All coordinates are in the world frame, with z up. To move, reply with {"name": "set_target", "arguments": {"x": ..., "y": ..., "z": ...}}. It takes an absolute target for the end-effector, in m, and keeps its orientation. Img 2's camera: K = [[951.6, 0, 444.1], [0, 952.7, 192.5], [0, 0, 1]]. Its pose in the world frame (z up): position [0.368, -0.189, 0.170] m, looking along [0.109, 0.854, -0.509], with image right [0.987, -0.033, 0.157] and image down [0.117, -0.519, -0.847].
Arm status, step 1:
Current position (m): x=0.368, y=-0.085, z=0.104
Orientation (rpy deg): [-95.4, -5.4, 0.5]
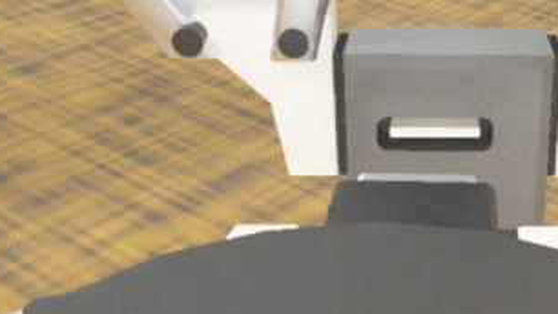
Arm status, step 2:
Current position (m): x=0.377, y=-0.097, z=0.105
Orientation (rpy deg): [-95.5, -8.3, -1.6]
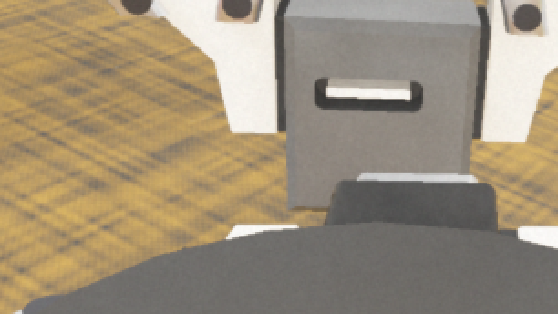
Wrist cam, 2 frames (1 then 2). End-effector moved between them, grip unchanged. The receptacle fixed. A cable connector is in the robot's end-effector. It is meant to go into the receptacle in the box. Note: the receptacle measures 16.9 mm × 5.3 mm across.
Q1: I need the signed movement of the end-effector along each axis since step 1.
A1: x=0.009, y=-0.012, z=0.001
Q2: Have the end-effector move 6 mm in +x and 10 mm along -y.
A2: {"name": "set_target", "arguments": {"x": 0.383, "y": -0.107, "z": 0.105}}
